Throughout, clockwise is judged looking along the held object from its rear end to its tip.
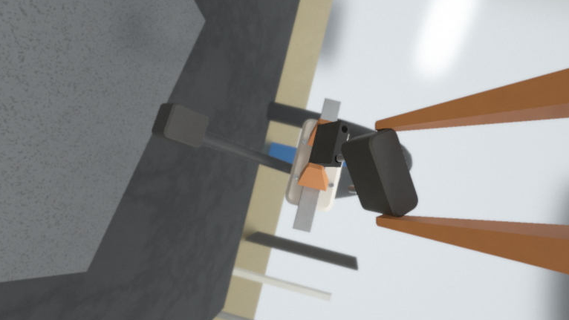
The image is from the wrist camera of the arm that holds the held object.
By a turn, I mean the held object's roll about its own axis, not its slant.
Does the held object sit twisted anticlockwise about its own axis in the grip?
Yes
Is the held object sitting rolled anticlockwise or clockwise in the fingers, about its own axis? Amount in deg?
Anticlockwise, 22 degrees
